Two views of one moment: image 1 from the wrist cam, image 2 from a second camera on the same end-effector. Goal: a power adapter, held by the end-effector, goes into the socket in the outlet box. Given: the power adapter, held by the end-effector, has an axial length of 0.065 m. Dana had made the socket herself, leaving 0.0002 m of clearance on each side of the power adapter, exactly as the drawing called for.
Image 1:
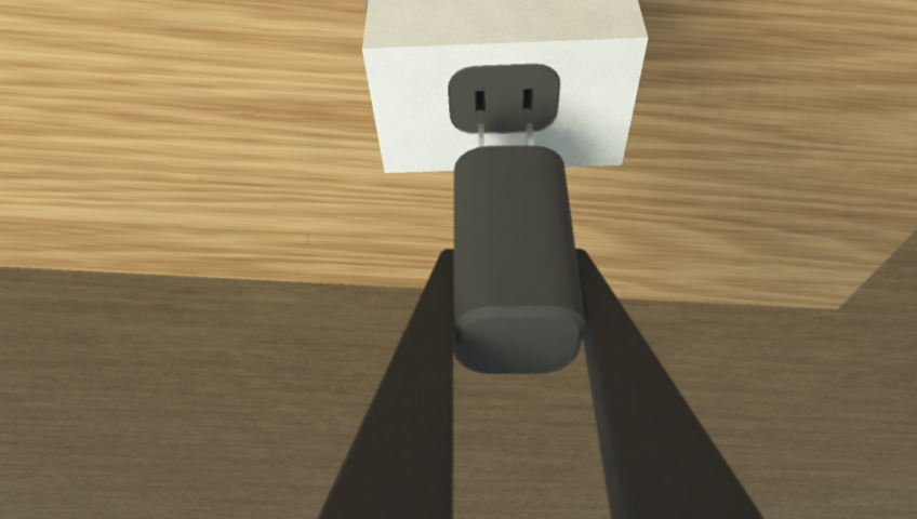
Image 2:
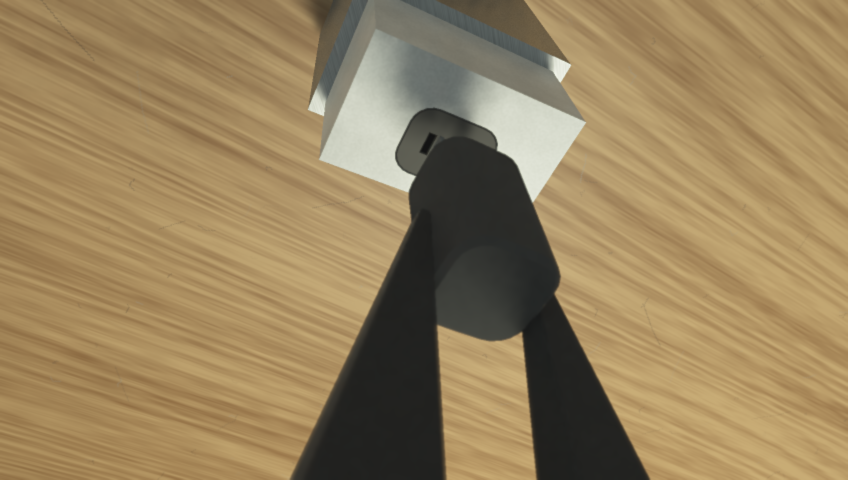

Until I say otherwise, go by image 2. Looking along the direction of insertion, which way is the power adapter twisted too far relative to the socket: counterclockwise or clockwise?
clockwise
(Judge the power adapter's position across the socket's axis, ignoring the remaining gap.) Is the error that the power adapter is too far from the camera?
No
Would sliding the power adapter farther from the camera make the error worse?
No
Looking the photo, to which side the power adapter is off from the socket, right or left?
Right
